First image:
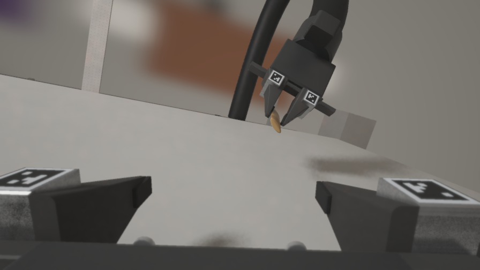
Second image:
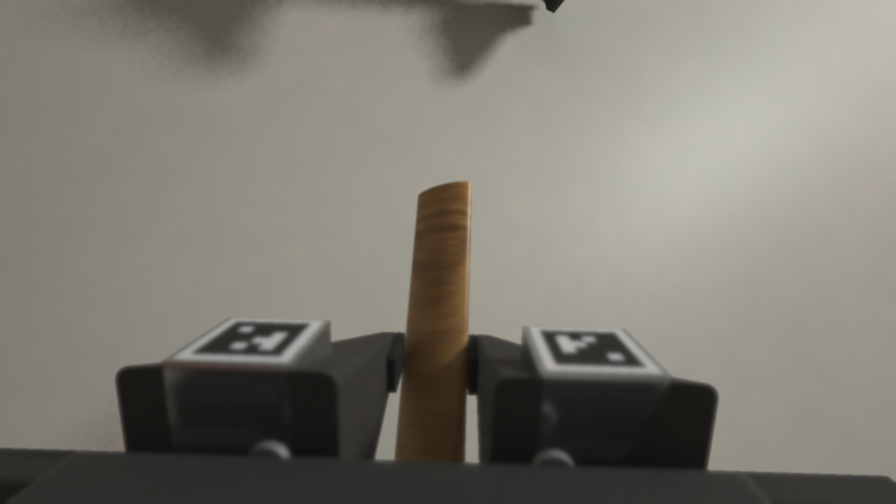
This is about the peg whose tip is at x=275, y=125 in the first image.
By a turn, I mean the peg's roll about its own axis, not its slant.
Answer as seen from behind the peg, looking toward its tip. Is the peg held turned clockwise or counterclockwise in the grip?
Counterclockwise

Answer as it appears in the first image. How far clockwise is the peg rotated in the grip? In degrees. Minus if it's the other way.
27

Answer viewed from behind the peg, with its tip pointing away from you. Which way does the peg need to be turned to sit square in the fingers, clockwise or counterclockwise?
Clockwise

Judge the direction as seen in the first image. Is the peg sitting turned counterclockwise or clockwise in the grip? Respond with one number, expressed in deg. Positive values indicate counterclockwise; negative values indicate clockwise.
-27
